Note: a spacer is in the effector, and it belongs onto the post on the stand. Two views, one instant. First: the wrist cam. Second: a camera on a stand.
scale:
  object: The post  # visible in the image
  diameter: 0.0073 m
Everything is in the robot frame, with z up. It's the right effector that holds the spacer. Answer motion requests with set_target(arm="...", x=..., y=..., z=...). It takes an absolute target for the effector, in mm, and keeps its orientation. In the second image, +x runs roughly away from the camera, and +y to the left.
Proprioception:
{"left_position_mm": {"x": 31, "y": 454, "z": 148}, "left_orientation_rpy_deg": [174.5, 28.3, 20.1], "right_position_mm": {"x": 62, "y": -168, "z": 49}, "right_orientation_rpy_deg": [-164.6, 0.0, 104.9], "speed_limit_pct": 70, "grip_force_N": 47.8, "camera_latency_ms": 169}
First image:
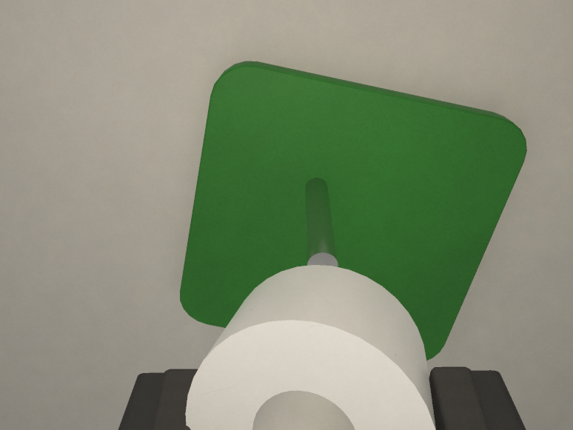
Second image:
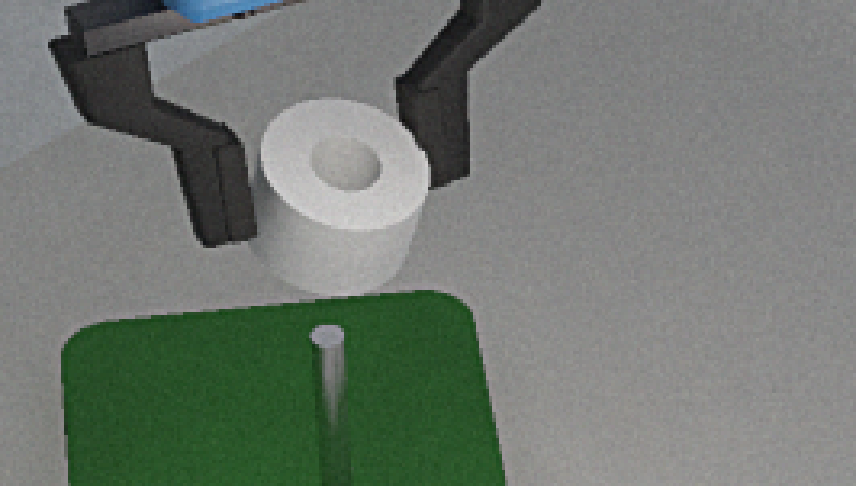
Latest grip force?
47.8 N
